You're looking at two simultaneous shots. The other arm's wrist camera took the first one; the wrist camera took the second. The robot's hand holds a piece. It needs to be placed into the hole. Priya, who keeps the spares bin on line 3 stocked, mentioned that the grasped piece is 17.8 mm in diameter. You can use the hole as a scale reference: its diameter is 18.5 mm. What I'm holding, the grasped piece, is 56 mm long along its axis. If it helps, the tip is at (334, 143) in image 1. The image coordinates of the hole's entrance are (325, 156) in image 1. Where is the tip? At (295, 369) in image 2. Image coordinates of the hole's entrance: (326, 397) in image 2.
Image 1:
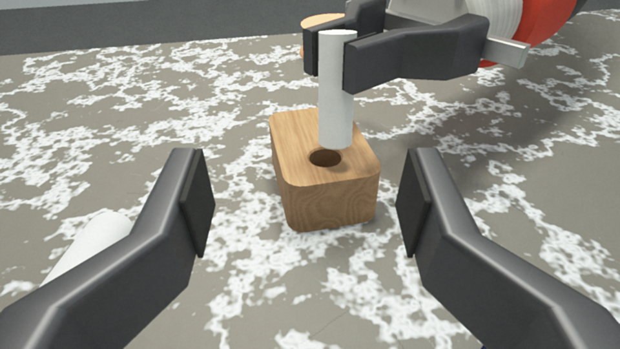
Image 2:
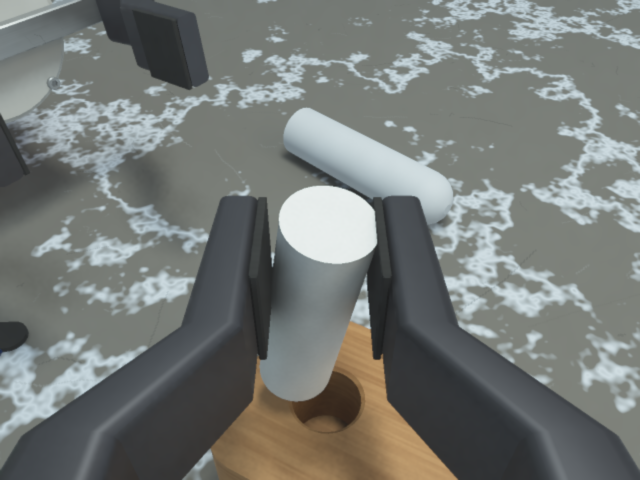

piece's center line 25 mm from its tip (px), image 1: (336, 97)
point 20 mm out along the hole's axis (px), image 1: (325, 126)
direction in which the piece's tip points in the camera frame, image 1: [0.01, 0.89, 0.45]
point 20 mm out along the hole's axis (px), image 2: (327, 352)
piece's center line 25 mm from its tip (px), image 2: (307, 316)
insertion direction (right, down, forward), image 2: [0.00, 0.73, 0.68]
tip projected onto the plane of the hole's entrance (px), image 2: (296, 396)
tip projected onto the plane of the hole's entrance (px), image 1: (334, 163)
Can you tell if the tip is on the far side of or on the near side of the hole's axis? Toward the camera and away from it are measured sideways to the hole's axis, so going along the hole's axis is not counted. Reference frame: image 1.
near side
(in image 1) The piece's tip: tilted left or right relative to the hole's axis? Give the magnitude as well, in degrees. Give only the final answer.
0°
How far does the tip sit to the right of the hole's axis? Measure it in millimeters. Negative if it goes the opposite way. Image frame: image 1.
+5.2
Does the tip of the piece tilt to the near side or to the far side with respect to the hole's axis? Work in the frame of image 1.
near side
